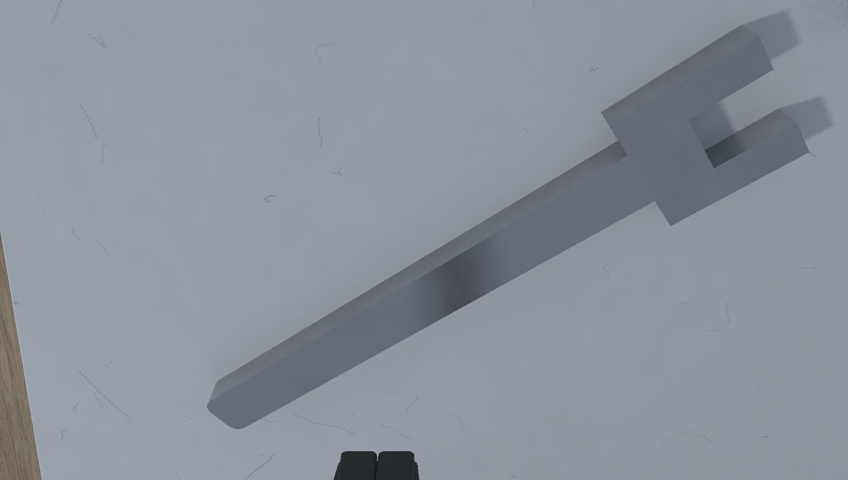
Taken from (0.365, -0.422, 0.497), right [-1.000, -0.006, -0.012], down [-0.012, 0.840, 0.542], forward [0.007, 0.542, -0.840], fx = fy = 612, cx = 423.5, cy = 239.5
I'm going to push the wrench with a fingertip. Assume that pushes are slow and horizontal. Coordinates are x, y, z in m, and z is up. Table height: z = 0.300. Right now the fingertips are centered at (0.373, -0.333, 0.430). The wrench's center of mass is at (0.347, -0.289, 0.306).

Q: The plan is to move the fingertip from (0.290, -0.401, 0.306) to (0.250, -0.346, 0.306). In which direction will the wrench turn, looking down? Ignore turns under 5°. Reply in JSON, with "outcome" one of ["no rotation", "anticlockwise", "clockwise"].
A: {"outcome": "clockwise"}
